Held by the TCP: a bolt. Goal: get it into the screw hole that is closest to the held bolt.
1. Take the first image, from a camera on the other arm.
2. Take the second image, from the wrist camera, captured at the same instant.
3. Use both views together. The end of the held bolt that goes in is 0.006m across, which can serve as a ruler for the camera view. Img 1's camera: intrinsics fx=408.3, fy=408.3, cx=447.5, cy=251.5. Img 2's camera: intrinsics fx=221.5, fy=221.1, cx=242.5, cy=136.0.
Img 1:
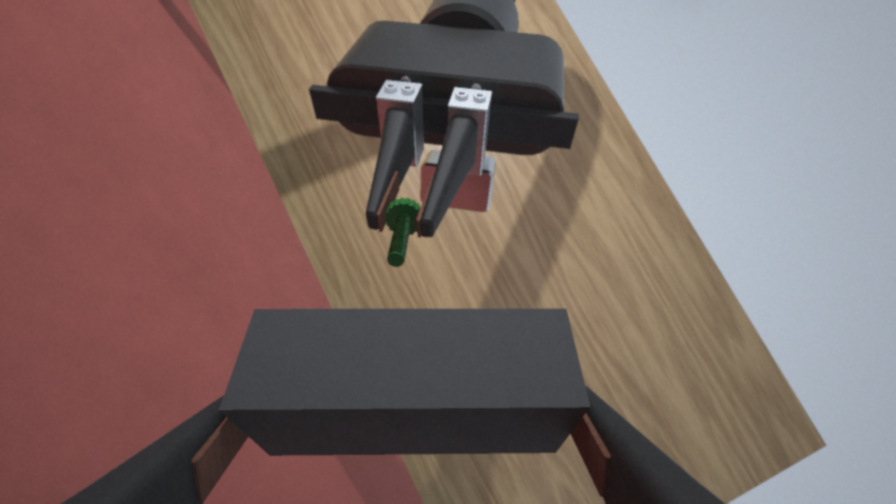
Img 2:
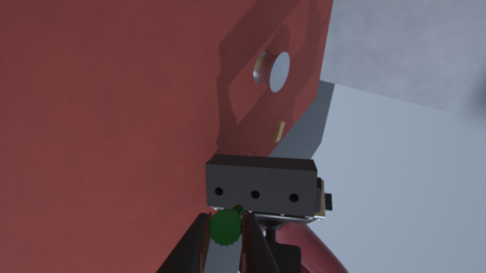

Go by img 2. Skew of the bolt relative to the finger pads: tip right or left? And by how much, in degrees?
10° right
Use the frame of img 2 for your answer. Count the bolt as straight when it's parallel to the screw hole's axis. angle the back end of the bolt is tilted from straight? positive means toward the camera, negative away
+17°
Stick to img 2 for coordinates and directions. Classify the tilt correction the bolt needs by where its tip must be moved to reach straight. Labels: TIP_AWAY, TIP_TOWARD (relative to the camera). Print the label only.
TIP_TOWARD
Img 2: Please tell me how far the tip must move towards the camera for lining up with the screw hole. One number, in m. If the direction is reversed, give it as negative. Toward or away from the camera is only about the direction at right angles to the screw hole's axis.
-0.0032
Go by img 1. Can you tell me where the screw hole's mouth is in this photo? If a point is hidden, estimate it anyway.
[405, 334]
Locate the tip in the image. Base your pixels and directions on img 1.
[395, 260]
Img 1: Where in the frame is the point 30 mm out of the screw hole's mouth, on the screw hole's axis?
[411, 250]
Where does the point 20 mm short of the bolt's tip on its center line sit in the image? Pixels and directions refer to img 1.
[401, 230]
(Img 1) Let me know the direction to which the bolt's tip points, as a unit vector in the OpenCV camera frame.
[0.00, 0.53, -0.85]
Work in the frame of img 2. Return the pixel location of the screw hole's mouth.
[255, 194]
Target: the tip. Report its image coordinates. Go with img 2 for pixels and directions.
[238, 209]
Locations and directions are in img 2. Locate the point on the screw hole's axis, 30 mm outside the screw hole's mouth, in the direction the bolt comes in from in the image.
[248, 218]
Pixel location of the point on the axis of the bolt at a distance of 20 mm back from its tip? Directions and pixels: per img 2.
[231, 219]
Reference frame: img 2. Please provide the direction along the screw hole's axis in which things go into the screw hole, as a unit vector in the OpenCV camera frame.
[0.19, -0.20, 0.96]
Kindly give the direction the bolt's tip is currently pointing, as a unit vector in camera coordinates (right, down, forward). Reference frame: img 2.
[0.16, 0.09, 0.98]
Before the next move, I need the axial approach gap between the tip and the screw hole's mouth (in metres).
0.0302
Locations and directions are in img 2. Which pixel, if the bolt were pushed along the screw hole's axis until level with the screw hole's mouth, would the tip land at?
[247, 187]
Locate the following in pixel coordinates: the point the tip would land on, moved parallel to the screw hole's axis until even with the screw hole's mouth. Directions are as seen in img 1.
[388, 343]
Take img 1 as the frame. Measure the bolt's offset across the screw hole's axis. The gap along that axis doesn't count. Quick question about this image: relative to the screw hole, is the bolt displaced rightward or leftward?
It's displaced leftward.
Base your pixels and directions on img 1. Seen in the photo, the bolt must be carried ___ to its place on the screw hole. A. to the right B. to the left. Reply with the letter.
A
